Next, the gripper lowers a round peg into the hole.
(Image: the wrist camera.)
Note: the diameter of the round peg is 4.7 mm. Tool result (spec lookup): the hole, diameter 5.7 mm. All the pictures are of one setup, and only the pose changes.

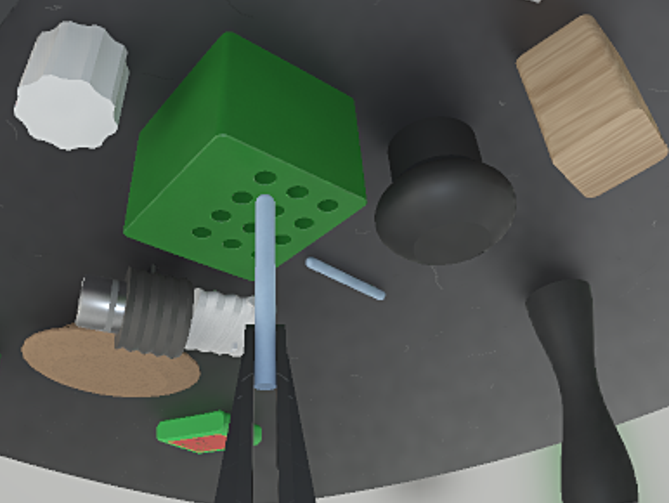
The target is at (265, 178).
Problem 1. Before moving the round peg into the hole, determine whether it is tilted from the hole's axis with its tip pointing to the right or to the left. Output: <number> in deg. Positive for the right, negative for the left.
0.0
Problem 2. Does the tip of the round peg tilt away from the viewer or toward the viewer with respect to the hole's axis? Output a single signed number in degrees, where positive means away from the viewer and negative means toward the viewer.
0.0
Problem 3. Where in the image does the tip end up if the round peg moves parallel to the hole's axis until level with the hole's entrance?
(265, 178)

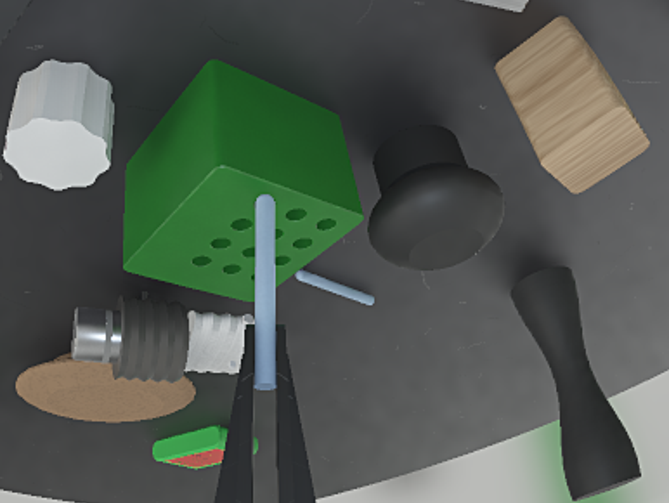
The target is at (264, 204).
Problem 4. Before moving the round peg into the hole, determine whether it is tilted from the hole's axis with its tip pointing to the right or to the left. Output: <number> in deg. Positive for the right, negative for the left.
+6.0
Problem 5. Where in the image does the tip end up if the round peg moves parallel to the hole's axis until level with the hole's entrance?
(264, 192)

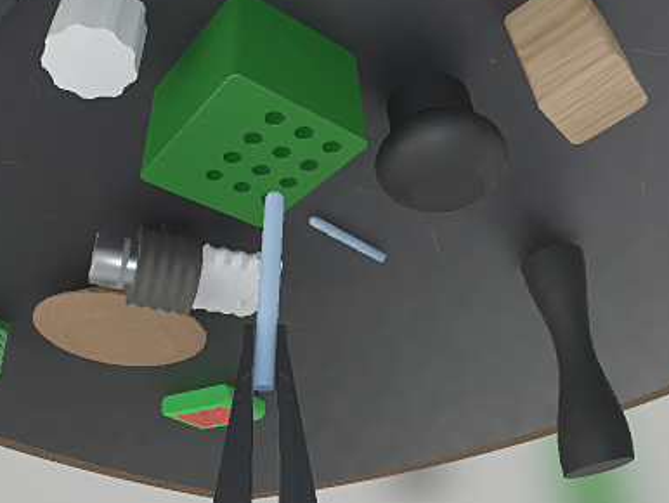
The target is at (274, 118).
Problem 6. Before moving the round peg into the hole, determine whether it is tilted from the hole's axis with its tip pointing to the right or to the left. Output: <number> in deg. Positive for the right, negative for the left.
+3.5
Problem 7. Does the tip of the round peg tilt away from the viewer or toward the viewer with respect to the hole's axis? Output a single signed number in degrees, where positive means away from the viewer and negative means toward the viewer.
-2.4
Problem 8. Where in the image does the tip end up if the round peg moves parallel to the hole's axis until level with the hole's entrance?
(274, 113)

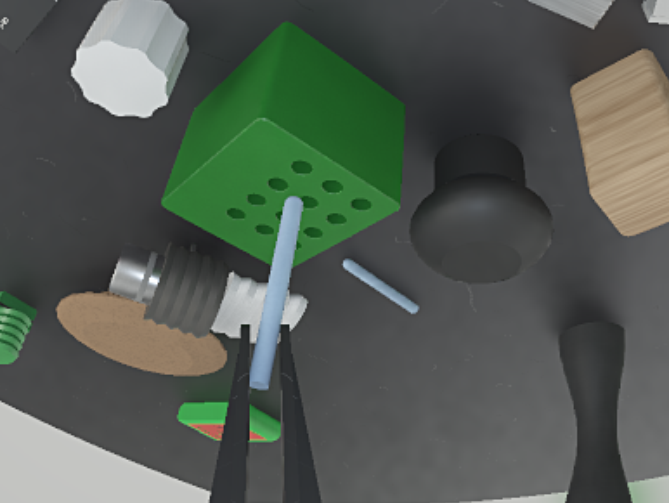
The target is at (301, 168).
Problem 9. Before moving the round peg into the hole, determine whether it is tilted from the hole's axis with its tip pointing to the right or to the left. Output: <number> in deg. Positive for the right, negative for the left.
-0.1
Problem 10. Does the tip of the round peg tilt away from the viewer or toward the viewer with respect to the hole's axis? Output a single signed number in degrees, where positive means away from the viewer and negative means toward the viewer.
+0.1
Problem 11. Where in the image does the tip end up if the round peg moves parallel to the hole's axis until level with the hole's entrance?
(300, 168)

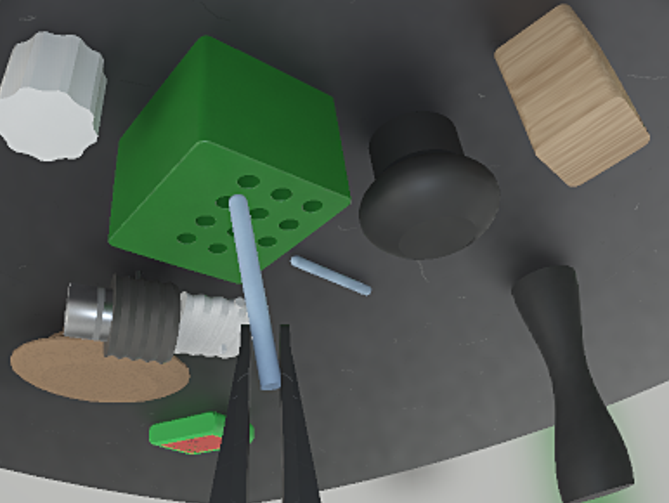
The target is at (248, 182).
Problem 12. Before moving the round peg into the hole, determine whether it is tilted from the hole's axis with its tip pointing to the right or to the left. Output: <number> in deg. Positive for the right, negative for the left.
-6.6
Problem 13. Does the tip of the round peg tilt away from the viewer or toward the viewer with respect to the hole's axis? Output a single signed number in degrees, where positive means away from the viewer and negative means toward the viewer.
-0.9
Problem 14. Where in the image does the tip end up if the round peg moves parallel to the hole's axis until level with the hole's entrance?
(236, 180)

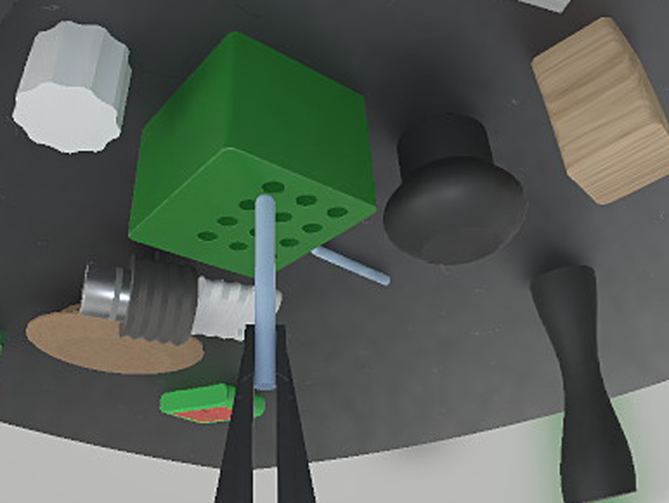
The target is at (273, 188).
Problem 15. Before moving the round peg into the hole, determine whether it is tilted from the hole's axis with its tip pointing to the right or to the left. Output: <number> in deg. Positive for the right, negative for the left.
-0.2
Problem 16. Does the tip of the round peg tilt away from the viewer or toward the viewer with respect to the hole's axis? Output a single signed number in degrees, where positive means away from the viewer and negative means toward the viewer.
+4.3
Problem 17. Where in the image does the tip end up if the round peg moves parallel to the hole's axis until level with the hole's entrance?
(265, 192)

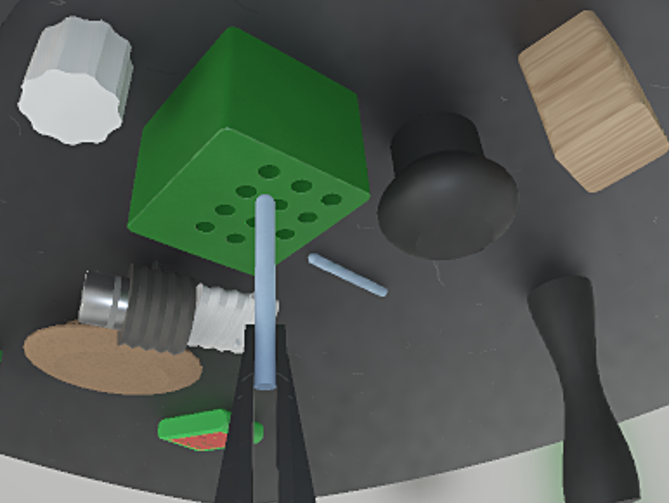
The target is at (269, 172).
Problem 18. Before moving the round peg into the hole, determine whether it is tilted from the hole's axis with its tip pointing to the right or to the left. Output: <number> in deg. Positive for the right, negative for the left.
0.0
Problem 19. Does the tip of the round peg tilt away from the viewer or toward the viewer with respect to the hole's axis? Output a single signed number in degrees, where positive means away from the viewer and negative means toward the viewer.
0.0
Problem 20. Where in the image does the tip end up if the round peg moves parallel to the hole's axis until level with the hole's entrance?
(265, 173)

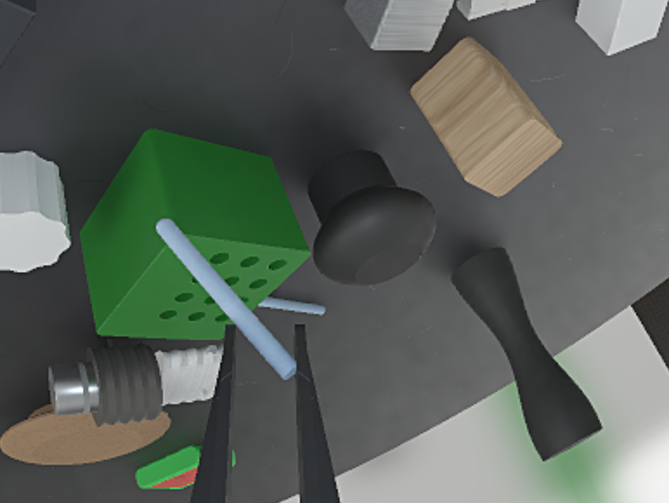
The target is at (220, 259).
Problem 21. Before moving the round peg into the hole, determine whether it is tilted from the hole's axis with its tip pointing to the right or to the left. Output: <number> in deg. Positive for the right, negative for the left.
-21.4
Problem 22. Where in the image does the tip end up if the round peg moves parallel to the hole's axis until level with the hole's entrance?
(160, 220)
